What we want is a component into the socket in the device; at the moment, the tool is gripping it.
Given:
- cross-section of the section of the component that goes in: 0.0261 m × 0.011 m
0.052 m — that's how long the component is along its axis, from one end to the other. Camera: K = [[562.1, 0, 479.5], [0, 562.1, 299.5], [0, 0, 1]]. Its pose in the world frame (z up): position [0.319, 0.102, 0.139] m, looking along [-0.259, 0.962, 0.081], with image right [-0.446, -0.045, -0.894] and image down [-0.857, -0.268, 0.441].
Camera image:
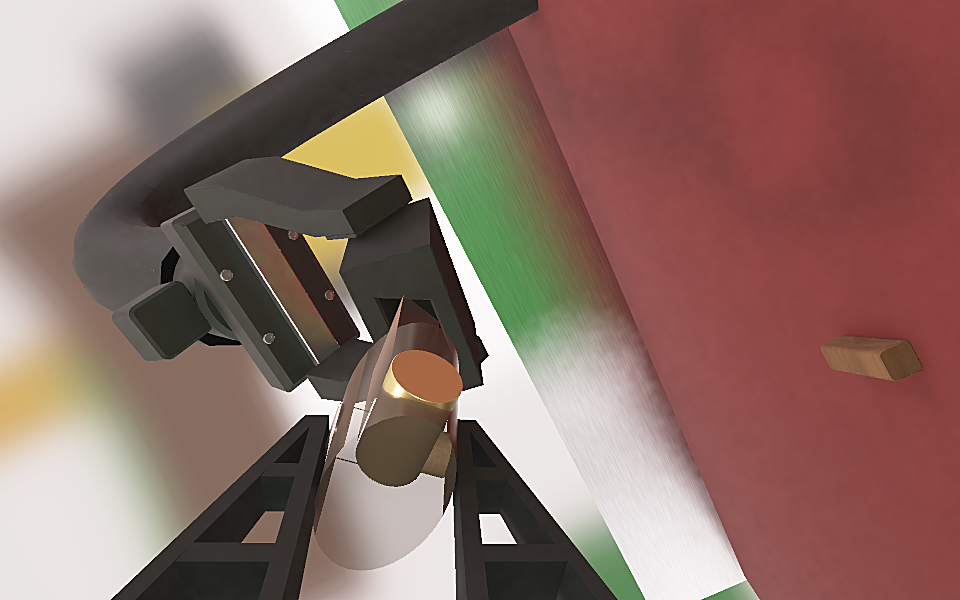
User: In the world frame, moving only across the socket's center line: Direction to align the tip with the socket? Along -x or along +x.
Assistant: -x
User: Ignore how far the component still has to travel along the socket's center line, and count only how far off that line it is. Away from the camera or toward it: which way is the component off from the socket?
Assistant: toward
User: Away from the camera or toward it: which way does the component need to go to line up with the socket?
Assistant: away
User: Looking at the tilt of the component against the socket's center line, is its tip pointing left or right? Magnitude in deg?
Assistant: 3.8° right
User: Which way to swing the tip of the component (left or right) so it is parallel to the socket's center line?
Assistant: Left
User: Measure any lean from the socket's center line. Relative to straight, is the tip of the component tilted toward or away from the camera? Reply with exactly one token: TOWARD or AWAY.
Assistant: TOWARD
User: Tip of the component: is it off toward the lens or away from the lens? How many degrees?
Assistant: Toward the lens, 1.6°
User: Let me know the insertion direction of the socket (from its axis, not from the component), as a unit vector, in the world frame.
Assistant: [0.24, 0.97, -0.08]
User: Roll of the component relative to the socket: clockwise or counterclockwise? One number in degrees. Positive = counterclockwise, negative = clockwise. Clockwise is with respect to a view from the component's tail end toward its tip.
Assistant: -39.0
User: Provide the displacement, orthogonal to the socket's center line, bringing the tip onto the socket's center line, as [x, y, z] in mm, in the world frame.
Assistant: [-7.1, 1.9, 0.9]
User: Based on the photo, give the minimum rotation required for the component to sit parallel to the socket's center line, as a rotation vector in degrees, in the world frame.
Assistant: [4, -1, -1]
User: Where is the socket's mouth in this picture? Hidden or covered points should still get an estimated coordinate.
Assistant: (418, 334)
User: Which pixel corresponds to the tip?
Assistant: (408, 338)
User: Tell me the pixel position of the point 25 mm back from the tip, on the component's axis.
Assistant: (397, 403)
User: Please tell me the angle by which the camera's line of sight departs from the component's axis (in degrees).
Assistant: 35.9
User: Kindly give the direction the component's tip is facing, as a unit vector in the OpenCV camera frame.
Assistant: [-0.02, -0.52, 0.85]
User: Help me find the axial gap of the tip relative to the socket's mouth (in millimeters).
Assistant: 12.3
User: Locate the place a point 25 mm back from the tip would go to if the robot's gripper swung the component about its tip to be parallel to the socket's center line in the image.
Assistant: (405, 401)
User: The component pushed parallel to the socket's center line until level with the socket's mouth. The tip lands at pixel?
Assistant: (409, 314)
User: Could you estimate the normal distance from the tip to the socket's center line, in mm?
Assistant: 7.4
